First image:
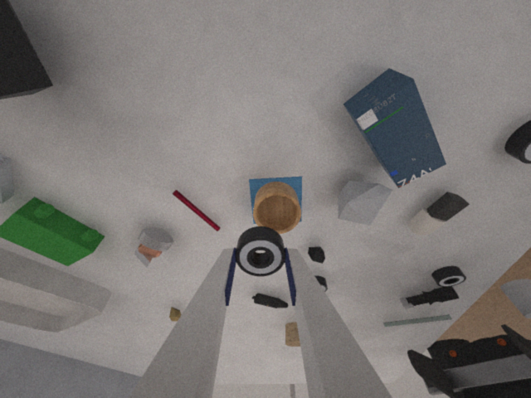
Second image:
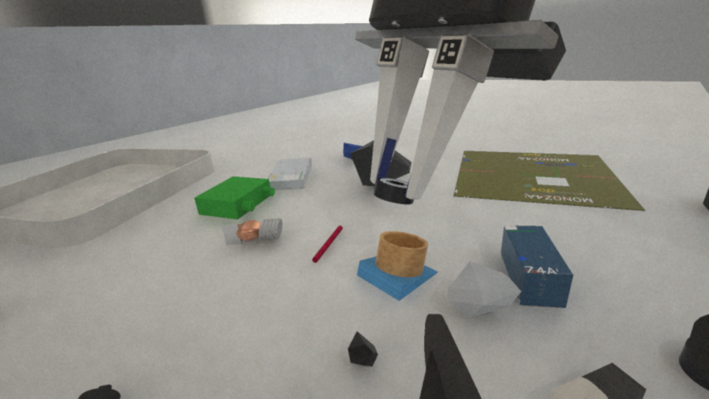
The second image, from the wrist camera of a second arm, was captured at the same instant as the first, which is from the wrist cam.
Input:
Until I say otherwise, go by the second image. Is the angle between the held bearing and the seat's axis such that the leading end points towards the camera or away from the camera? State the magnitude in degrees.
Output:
0°
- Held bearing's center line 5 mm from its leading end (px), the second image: [395, 190]
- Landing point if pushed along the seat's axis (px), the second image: [387, 235]
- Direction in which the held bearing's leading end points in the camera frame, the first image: [0.00, -0.42, 0.91]

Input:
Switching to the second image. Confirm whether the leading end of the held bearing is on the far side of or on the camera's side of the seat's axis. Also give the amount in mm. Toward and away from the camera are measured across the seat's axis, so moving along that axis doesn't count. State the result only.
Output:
2.1 mm to the far side

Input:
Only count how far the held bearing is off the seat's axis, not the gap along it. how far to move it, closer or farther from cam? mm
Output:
closer, 2.1 mm
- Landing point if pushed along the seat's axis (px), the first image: [262, 221]
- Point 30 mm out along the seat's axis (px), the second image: [412, 193]
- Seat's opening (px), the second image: [403, 239]

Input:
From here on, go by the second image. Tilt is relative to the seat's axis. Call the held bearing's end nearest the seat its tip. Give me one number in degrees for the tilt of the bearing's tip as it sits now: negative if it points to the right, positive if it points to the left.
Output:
+3°

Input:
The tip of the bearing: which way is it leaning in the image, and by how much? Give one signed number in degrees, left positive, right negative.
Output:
3°
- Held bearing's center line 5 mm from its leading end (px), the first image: [260, 251]
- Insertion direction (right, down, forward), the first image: [0.04, -0.45, 0.89]
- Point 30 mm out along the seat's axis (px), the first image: [278, 244]
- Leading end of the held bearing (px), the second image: [393, 198]
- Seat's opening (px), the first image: [276, 214]
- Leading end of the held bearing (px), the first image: [260, 246]
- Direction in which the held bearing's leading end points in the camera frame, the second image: [-0.19, 0.95, 0.24]

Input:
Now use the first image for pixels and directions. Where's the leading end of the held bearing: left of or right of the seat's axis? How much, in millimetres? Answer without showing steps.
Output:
9.5 mm left

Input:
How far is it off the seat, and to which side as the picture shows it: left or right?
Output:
9.5 mm to the left
